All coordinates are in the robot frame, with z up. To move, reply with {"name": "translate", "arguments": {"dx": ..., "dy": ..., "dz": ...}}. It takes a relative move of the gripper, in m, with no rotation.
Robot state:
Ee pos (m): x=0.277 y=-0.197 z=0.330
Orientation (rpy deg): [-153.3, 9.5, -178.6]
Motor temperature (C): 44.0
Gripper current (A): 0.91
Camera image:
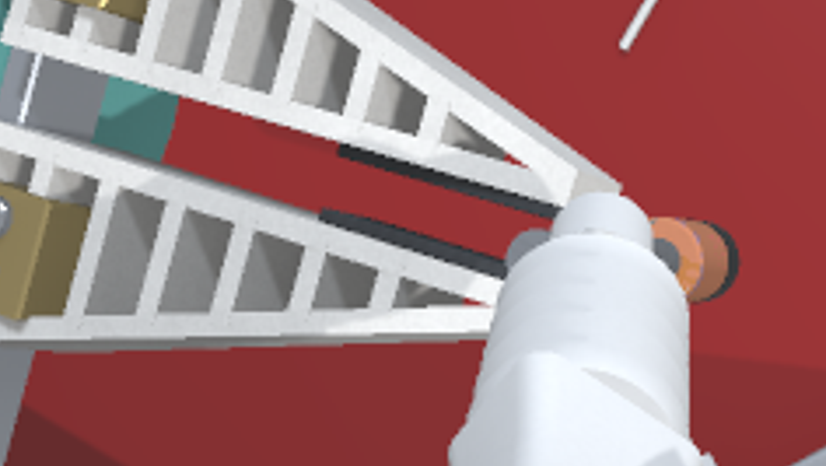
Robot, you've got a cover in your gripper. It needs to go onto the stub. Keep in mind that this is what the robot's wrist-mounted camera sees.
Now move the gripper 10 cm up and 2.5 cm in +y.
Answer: {"name": "translate", "arguments": {"dx": 0.000, "dy": 0.025, "dz": 0.100}}
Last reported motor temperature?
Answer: 44.0 C
